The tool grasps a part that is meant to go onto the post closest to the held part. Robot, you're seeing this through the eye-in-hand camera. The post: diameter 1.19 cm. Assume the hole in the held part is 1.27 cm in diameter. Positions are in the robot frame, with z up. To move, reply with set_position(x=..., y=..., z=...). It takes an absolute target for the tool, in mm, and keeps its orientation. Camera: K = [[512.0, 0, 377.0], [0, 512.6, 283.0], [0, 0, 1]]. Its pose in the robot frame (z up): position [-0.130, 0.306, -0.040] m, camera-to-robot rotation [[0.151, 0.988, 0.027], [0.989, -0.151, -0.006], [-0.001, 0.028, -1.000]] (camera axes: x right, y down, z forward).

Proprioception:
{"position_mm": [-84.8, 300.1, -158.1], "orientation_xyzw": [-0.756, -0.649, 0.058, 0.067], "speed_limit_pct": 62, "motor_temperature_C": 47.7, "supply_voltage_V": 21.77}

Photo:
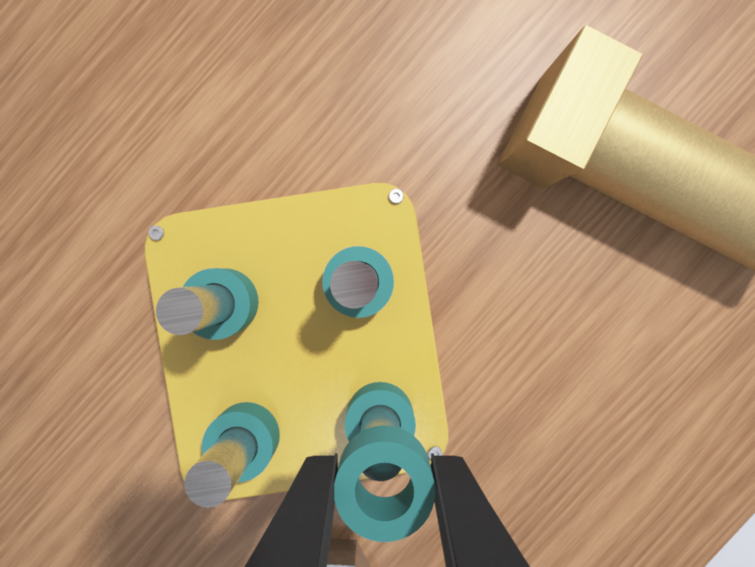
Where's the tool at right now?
[-84.8, 300.1, -158.1]
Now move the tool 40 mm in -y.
set_position(x=-84.8, y=260.1, z=-158.1)
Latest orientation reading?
[-0.756, -0.649, 0.058, 0.067]
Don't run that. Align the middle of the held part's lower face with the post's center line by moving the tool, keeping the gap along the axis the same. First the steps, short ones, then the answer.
Now at [-84.8, 300.1, -158.1]
Move by [-0.1, -0.9, 0.0]
x: -84.8 - 0.1 = -84.9
y: 300.1 - 0.9 = 299.2
z: -158.1 + 0.0 = -158.1
Answer: set_position(x=-84.9, y=299.2, z=-158.1)
